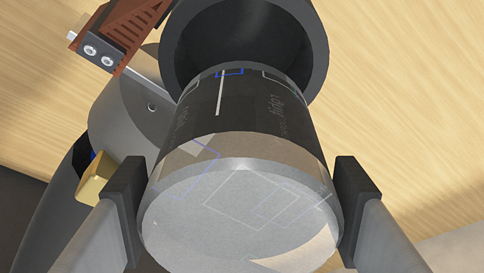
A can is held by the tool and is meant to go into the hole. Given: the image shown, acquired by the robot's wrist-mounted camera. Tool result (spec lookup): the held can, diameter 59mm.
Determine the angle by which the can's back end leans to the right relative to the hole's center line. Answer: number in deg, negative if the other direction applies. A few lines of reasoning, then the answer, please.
Leading end at (242, 121)
50 mm back along its center line: (240, 206)
If it were straight, that would be at (242, 218)
The difference has a component of 1.9 px to the left
At about 3.07 px/mm, that's 1.9 / 3.07 = 0.6 mm
Its back end leans asin(0.6 / 50) = 1° that way, so its leading end points to the right
=> -1
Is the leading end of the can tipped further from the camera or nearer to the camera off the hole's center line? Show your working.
If it were straight, the can would be seen about 40° from end-on
It's seen about 33° from end-on
Its back end leans 40 - 33 = 7° nearer to the camera, so its leading end points further from the camera
=> Further
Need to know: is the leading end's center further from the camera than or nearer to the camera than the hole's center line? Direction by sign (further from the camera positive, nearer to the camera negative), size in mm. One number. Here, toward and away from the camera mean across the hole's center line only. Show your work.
Leading end at (242, 121), hole at (243, 70)
Gap along the axis ≈ 11.0 mm
Pushed straight in, it lands at (241, 106)
Its miss has a component of 36.2 px further from the camera
Scale that way ≈ 1.84 px/mm
Offset = 36.2 / 1.84 = 19.7 mm
=> 19.7
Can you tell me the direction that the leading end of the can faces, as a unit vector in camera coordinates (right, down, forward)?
[0.01, -0.59, 0.81]
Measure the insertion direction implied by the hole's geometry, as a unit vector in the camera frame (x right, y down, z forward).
[0.00, -0.68, 0.73]
